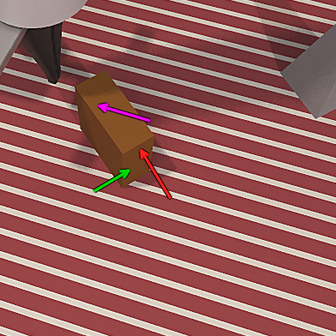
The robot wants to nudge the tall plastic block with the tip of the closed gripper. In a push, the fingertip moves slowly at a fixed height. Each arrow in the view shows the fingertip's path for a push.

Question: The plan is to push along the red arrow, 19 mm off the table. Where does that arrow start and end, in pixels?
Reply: From (170, 197) to (141, 150)

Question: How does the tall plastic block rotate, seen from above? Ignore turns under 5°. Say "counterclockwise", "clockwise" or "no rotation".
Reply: counterclockwise
